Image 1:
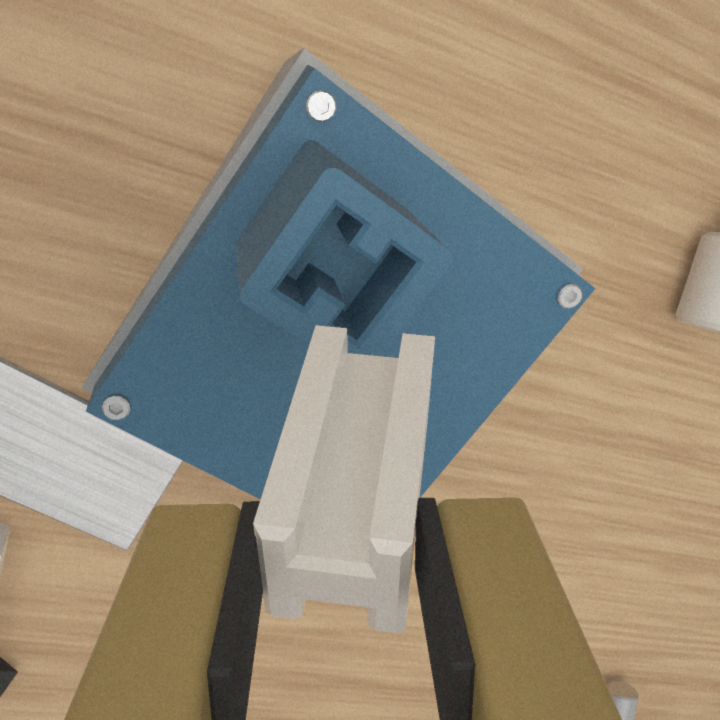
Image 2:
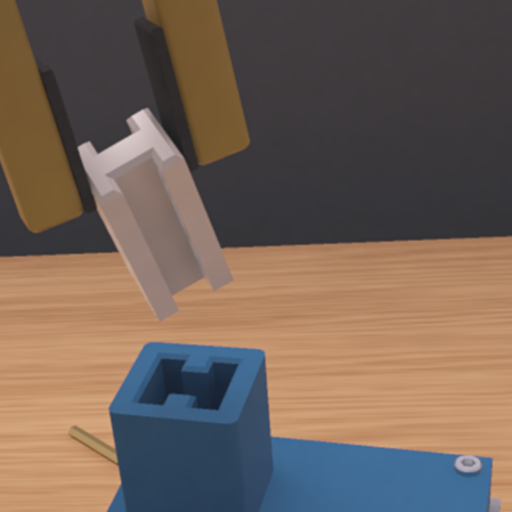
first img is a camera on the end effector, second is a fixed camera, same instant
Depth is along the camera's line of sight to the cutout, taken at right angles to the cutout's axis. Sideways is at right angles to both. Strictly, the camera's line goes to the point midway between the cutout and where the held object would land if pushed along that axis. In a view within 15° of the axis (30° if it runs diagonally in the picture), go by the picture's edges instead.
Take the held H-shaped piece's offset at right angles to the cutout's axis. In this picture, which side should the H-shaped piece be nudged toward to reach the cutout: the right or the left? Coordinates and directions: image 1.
It should be nudged toward the right.

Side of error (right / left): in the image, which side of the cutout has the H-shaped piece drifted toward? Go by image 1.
Left

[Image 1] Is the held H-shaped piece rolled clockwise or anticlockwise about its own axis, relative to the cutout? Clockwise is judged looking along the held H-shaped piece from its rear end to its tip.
Anticlockwise

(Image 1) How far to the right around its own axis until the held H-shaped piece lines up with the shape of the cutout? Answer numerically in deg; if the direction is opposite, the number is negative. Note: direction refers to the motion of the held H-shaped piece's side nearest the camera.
37

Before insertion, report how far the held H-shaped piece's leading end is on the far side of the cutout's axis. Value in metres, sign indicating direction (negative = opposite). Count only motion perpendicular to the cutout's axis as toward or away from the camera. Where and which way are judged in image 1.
0.0051

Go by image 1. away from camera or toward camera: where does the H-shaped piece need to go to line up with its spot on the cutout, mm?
toward camera, 5.1 mm

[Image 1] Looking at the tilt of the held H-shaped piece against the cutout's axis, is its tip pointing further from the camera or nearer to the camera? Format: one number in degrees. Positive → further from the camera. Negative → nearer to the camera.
-7

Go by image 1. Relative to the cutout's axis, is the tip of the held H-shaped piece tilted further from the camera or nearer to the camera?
Nearer
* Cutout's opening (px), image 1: x=347, y=277
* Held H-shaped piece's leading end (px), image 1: x=374, y=371
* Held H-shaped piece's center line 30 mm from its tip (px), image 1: x=344, y=523
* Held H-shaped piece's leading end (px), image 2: x=181, y=278
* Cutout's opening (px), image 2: x=188, y=380
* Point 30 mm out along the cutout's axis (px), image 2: x=174, y=269
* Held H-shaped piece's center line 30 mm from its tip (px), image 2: x=138, y=185
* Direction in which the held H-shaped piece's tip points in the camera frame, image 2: [0.36, 0.54, 0.76]
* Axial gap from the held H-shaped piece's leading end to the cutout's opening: 0.0308 m
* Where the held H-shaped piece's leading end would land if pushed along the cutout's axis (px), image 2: x=194, y=393
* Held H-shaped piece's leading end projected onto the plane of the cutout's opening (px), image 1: x=345, y=305

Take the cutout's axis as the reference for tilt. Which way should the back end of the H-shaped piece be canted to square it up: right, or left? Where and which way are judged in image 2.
It should be canted right.

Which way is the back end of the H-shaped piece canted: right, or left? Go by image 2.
It's canted left.
